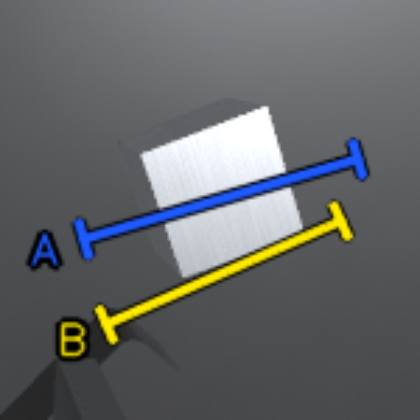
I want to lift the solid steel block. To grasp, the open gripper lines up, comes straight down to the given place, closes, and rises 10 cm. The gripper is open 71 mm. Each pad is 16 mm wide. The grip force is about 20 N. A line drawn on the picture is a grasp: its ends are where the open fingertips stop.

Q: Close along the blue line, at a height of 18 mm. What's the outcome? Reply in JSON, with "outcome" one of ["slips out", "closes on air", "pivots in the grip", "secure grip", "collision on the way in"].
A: {"outcome": "secure grip"}
